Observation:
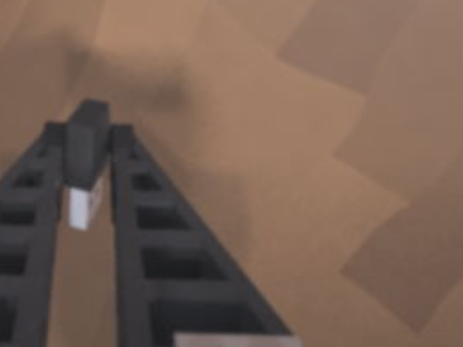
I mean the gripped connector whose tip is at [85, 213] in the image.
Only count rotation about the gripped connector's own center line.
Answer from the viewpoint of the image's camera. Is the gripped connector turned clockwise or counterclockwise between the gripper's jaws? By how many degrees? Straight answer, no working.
20° clockwise

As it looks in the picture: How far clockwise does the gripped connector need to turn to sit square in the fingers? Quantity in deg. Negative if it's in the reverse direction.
-20

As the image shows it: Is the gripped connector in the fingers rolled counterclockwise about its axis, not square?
no
